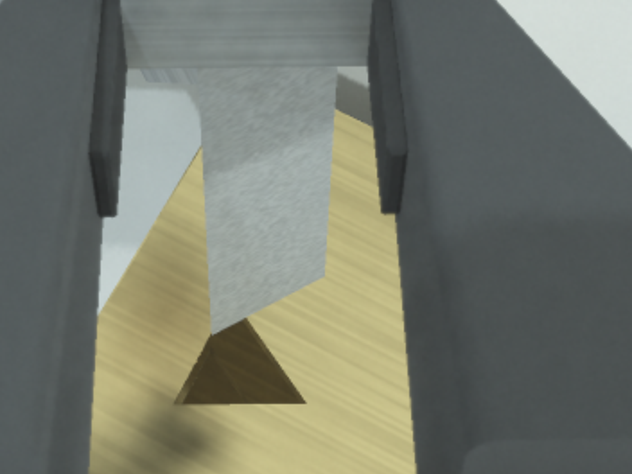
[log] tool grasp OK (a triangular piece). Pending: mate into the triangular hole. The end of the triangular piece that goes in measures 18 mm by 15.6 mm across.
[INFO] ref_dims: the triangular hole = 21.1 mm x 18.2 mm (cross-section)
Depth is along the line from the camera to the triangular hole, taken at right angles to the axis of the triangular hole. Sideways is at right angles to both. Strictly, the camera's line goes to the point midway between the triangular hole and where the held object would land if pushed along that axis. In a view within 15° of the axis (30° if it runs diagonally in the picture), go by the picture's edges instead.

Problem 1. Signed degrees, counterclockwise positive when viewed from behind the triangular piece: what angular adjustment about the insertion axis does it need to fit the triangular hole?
-25.0
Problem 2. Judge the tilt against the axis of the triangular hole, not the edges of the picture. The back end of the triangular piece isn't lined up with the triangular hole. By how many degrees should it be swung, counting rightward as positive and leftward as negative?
+11.7°
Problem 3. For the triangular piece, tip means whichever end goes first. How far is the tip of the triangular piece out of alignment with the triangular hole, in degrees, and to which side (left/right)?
11.7 degrees, right
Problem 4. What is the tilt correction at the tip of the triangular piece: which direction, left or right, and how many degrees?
Left, 11.7°
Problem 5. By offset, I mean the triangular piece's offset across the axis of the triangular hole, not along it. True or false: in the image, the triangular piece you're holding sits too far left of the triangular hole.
True
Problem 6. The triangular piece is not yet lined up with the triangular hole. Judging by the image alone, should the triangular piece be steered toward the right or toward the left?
Toward the right
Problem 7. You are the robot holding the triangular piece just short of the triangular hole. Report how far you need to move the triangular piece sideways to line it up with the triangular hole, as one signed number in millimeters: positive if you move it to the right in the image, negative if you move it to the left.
+3.2 mm
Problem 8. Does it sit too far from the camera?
No.
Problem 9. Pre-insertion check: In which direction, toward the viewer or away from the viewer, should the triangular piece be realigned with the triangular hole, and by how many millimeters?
Away from the viewer, 1.6 mm
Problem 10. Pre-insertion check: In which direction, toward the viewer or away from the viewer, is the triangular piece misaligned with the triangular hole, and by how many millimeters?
Toward the viewer, 1.6 mm
